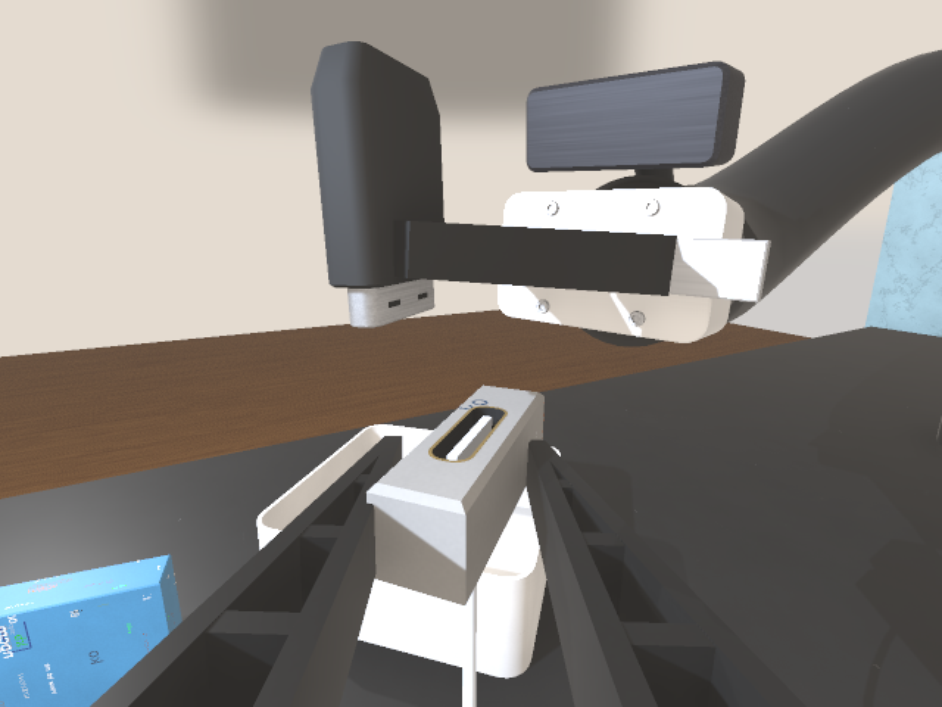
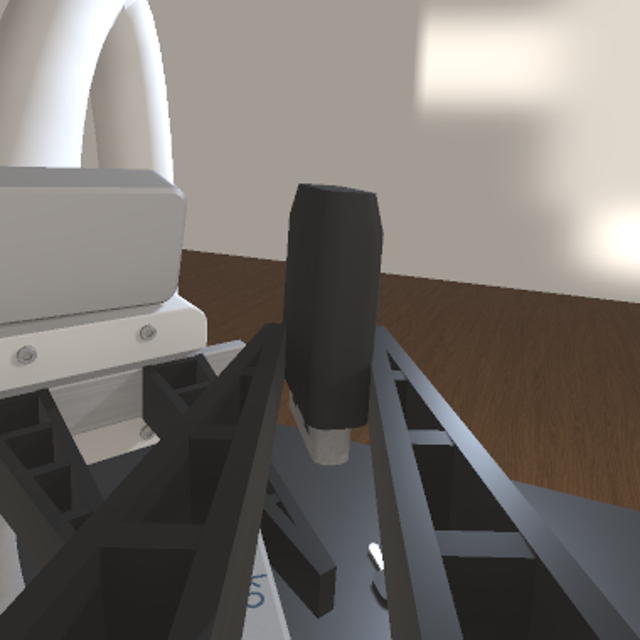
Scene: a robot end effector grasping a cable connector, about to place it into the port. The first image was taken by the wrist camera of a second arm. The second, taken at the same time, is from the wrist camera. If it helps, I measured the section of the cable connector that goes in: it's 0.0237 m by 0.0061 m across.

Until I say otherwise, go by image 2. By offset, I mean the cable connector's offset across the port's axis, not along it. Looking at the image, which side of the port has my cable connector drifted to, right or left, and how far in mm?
Right, 16.4 mm
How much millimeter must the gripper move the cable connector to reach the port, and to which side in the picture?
16.4 mm to the left
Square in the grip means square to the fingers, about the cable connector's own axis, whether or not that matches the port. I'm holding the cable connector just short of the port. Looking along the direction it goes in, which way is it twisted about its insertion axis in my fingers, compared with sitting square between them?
Counterclockwise
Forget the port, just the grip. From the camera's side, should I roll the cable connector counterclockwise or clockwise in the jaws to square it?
clockwise
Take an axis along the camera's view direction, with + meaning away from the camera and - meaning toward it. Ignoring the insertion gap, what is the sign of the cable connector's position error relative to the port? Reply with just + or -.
+
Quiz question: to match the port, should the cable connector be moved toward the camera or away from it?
Toward it
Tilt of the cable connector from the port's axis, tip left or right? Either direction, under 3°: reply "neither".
neither
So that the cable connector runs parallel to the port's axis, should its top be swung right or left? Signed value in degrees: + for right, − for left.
-2
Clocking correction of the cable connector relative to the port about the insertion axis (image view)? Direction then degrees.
CCW 3 deg
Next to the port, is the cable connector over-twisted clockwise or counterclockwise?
clockwise
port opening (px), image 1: (471, 430)
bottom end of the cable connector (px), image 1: (396, 316)
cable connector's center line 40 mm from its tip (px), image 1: (381, 88)
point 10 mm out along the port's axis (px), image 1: (471, 379)
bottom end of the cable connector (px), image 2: (315, 430)
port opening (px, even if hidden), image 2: (220, 542)
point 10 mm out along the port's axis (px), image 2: (221, 489)
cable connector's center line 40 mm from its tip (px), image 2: (332, 207)
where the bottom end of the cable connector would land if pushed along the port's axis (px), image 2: (312, 534)
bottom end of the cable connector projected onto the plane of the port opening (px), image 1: (399, 414)
